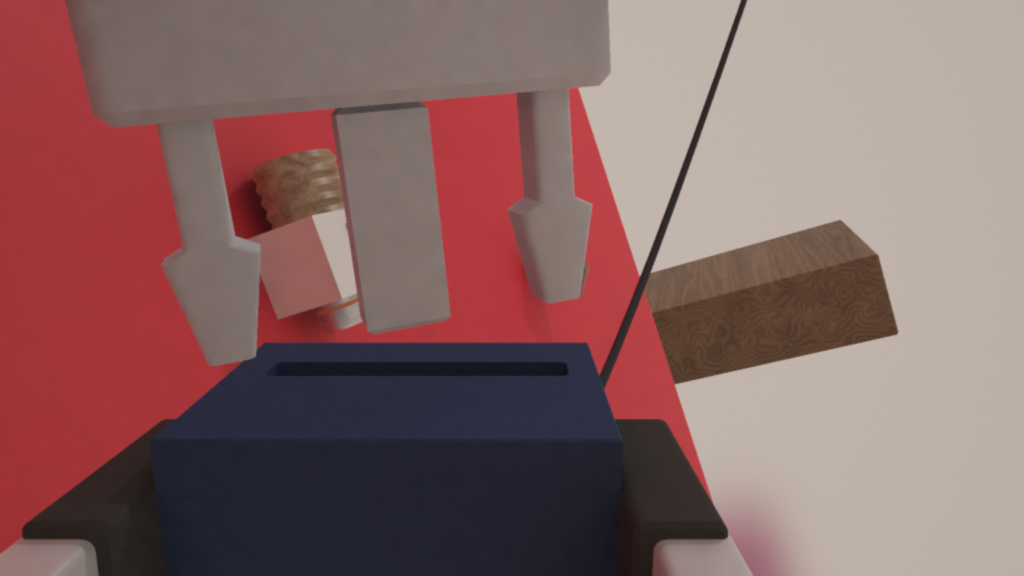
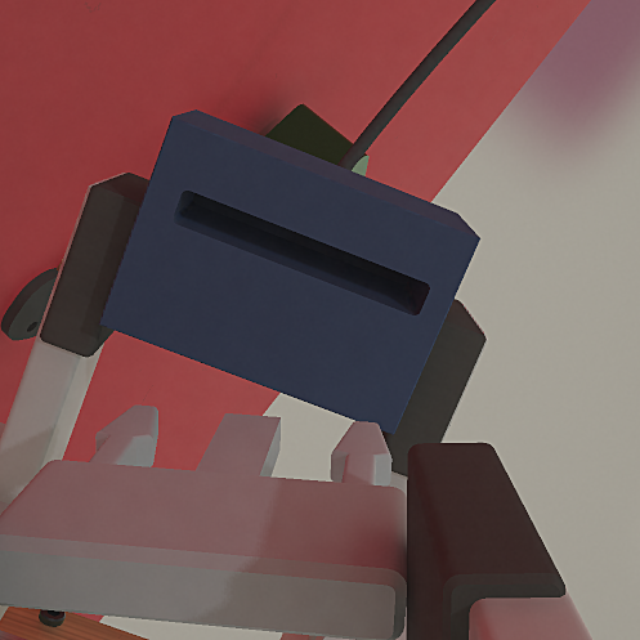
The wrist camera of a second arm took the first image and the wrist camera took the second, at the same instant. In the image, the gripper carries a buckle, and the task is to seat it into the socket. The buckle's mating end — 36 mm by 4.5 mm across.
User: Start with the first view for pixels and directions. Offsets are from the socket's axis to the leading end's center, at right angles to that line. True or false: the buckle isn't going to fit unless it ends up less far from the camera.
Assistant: False
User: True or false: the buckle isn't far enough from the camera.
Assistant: True
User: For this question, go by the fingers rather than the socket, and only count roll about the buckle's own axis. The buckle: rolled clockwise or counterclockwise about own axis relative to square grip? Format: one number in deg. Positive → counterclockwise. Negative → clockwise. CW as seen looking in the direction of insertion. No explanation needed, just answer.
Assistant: -3
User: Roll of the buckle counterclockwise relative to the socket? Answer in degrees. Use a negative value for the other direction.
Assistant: 19
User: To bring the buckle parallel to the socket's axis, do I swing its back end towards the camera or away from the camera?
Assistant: Away
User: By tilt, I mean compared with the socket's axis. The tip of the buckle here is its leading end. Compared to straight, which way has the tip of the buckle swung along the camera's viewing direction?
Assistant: Away from the camera
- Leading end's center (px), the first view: [405, 322]
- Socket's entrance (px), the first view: [419, 368]
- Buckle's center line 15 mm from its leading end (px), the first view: [383, 150]
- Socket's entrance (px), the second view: [302, 253]
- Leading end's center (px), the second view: [253, 429]
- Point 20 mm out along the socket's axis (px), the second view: [297, 288]
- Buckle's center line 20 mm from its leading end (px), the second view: [220, 506]
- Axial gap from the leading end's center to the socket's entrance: 12 mm
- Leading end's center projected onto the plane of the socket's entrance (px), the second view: [260, 396]
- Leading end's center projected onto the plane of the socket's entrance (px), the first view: [410, 447]
